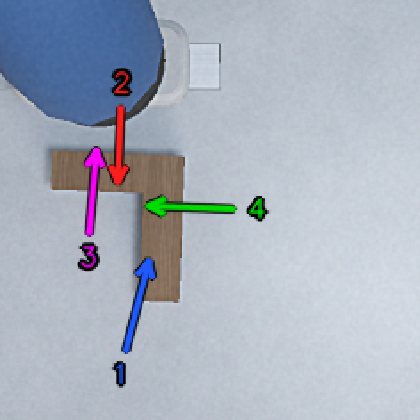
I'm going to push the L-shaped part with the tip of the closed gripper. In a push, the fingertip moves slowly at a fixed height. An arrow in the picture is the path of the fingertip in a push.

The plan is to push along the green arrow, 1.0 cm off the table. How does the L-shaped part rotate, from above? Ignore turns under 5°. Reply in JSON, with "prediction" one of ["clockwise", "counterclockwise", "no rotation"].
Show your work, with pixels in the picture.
The push goes from [232, 208] to [148, 205].
In the picture, it goes mostly left.
The center of mass is at [138, 205].
The push's line passes through the center of mass.
Pushing left, through the center of mass, slides it with almost no turn.
Answer: {"prediction": "no rotation"}
